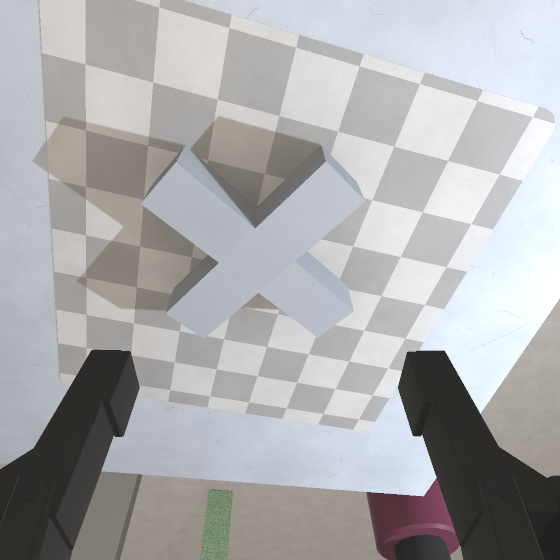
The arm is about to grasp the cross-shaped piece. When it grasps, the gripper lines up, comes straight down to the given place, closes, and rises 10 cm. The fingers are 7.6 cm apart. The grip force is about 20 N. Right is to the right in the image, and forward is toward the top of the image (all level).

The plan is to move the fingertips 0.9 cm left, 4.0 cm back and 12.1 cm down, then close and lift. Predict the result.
It's held firmly, and lifts cleanly.

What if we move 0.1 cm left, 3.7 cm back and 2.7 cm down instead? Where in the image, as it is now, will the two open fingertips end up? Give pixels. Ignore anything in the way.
[170, 384] and [365, 384]

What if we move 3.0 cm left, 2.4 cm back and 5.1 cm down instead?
[107, 319] and [290, 319]
